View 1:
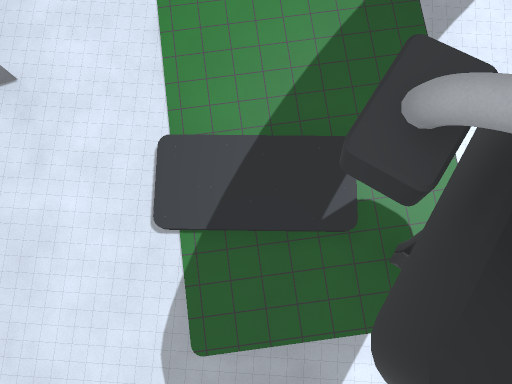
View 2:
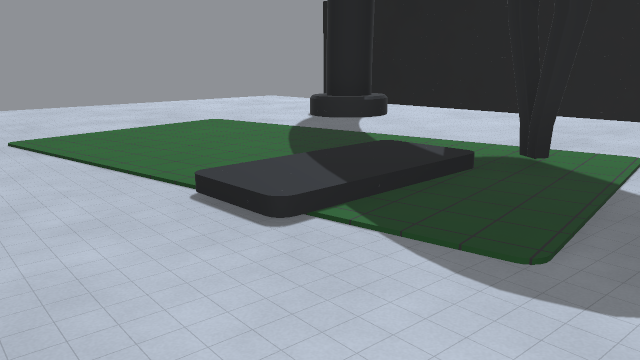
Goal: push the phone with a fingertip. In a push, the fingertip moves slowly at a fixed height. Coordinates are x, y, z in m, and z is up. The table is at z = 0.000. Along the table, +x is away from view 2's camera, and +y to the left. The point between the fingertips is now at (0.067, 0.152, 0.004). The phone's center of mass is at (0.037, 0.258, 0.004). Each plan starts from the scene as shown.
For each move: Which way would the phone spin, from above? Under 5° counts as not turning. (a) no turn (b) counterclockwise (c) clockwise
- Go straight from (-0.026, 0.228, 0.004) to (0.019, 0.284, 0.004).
c
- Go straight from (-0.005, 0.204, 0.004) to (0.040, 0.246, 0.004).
b
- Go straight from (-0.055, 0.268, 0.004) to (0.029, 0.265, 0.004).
c
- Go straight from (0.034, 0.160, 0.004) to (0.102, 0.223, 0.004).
b
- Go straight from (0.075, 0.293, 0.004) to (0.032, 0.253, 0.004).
a
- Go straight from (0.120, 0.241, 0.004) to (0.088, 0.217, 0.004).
c
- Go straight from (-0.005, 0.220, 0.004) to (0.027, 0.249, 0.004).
a
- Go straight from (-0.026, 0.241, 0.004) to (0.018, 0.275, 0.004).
c
